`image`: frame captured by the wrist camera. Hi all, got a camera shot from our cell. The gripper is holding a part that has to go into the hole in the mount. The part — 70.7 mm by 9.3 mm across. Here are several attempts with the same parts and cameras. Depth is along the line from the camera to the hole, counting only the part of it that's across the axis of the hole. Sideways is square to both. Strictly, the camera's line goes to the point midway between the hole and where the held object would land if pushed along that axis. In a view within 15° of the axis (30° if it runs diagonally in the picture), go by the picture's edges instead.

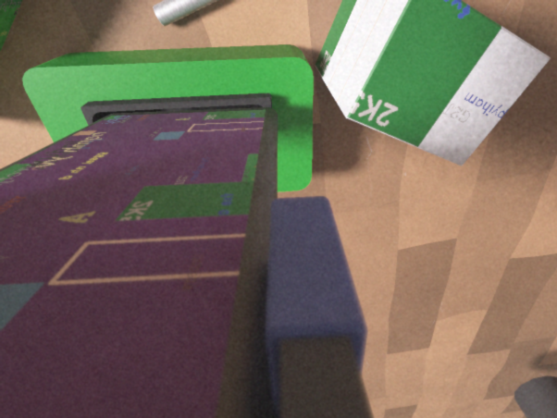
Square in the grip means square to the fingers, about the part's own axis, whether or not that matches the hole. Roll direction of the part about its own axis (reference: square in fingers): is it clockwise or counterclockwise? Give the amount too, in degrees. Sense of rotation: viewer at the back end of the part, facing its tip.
0°
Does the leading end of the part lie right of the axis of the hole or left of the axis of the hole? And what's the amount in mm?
4 mm right
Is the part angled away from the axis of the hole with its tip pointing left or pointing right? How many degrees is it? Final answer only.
6° right
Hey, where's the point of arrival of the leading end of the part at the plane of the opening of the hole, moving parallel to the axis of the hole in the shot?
(194, 119)

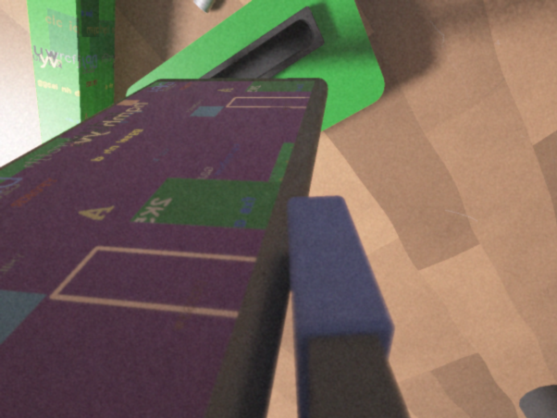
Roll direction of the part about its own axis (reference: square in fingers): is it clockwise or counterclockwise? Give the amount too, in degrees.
1° counterclockwise
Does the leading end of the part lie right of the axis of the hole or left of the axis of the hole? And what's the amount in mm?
2 mm right
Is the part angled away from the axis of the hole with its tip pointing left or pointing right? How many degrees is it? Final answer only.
8° right
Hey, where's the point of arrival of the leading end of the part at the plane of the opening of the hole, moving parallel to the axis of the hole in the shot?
(247, 81)

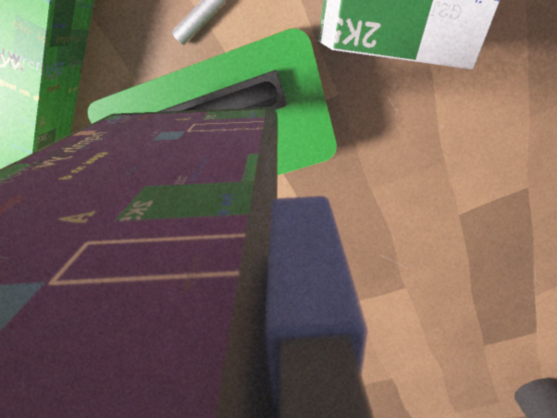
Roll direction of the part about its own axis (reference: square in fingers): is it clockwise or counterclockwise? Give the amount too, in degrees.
0°
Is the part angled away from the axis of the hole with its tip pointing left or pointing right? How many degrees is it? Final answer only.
2° left
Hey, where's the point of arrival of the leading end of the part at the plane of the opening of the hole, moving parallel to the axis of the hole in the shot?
(206, 109)

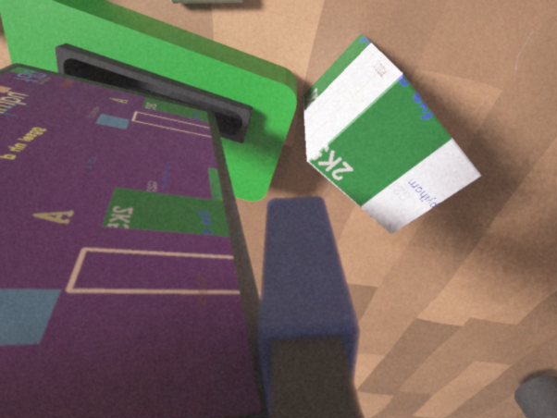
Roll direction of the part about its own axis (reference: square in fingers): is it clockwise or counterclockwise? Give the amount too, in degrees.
20° clockwise
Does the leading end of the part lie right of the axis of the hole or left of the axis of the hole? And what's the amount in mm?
9 mm left
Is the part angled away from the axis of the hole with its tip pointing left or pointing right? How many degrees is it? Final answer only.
16° left
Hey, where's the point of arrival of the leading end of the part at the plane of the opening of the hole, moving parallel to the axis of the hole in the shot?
(133, 92)

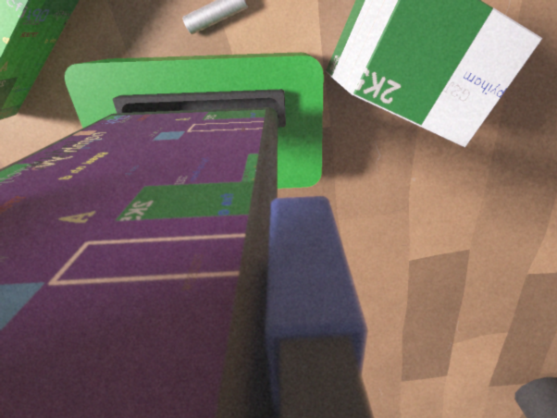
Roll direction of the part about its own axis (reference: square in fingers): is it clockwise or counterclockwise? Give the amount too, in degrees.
0°
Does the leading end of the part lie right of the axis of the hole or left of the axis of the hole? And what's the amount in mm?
0 mm
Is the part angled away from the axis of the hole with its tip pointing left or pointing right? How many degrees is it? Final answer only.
0°
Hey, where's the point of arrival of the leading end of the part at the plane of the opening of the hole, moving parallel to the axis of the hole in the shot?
(201, 113)

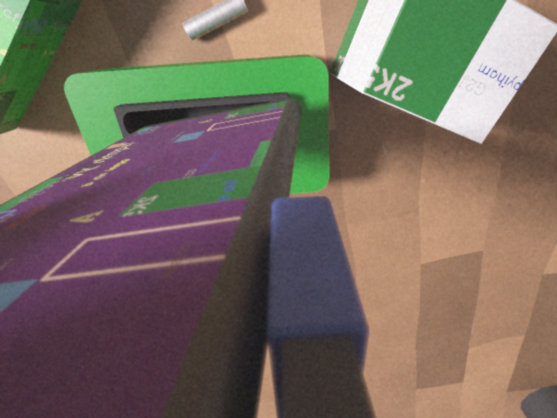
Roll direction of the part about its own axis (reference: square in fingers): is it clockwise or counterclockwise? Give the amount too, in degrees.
9° counterclockwise
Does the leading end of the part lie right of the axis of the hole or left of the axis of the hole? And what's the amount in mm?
8 mm right
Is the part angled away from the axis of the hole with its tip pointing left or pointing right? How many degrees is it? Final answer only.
6° right
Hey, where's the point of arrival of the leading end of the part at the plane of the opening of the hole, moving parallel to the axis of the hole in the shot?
(222, 118)

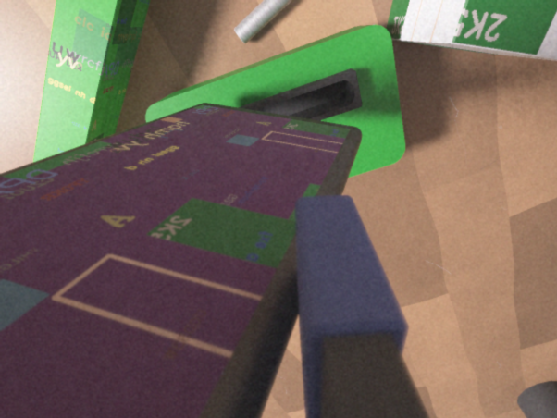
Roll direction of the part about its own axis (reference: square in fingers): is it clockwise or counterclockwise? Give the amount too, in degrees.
7° clockwise
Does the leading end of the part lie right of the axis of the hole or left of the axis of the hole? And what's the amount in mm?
0 mm
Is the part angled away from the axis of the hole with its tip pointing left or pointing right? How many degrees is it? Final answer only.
19° right
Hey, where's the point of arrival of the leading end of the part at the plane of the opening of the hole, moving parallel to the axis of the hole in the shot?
(276, 115)
